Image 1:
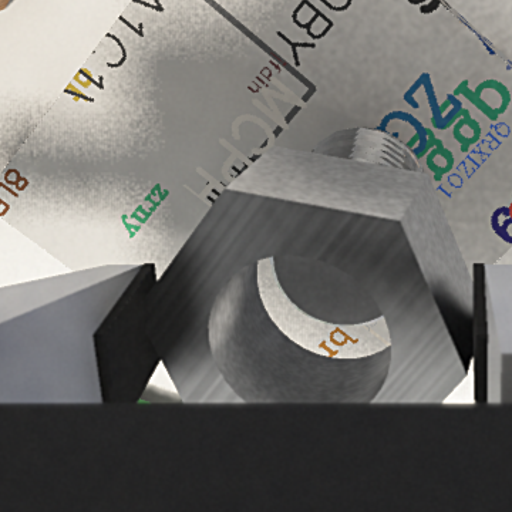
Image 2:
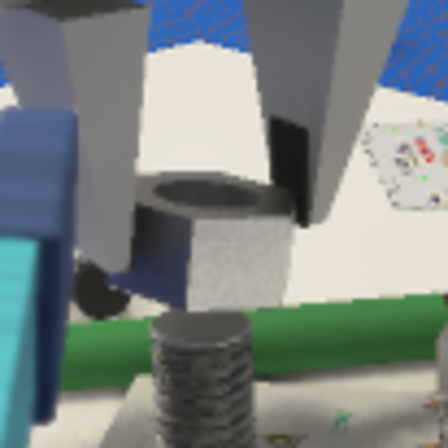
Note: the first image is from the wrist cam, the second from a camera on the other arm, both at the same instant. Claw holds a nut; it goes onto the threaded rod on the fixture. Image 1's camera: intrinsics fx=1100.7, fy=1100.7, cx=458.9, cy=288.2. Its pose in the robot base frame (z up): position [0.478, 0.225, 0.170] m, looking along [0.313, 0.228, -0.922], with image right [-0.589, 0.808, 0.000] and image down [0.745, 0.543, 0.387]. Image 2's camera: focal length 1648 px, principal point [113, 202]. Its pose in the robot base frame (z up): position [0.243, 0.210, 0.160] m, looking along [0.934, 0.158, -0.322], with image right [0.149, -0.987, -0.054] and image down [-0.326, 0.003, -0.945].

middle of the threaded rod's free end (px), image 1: [343, 261]
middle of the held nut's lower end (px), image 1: [337, 283]
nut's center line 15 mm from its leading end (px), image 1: [304, 335]
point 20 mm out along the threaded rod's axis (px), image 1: [326, 326]
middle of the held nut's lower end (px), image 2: [199, 282]
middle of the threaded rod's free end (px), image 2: [200, 321]
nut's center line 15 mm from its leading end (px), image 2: [206, 204]
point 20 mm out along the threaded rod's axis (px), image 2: [196, 220]
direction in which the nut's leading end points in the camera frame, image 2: [-0.07, 0.96, 0.26]
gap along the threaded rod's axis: 0.0079 m
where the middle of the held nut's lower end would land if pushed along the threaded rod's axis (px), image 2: [201, 322]
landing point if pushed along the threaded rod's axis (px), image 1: [343, 260]
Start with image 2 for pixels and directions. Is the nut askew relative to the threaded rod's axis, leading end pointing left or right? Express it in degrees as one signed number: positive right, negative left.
-7.1
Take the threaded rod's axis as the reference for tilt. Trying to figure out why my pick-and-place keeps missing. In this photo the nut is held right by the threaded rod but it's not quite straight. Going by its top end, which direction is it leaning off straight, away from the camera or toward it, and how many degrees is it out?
Away from the camera, 4.0°
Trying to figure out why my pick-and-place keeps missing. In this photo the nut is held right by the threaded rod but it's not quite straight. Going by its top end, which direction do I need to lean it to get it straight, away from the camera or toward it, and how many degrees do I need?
Toward the camera, 4.0°
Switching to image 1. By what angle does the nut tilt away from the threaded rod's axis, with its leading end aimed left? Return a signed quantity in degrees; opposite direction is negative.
-7.9
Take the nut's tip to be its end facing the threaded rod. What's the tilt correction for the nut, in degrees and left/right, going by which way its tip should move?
7.9° left
